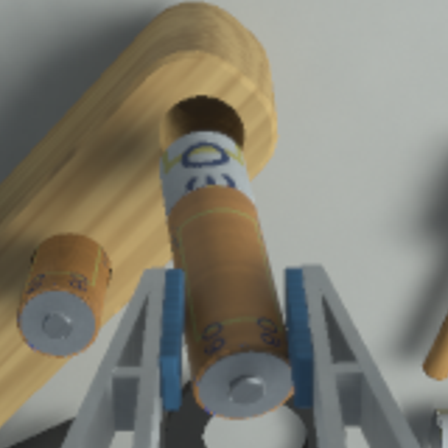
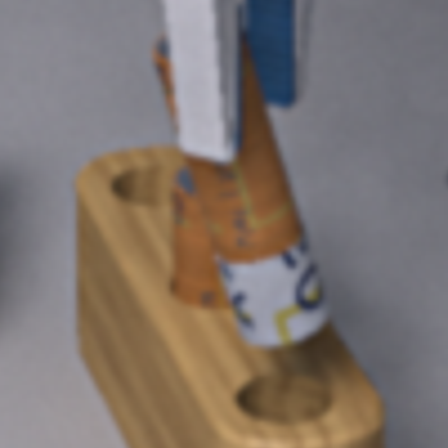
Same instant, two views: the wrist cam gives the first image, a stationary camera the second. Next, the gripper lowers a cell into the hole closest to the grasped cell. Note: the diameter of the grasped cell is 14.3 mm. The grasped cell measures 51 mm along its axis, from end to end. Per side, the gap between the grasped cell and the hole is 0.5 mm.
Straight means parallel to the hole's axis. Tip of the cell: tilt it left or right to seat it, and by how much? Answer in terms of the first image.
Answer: Right by 8°

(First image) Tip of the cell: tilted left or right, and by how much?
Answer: Left by 8°

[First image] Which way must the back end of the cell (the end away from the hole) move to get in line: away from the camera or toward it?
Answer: Toward it
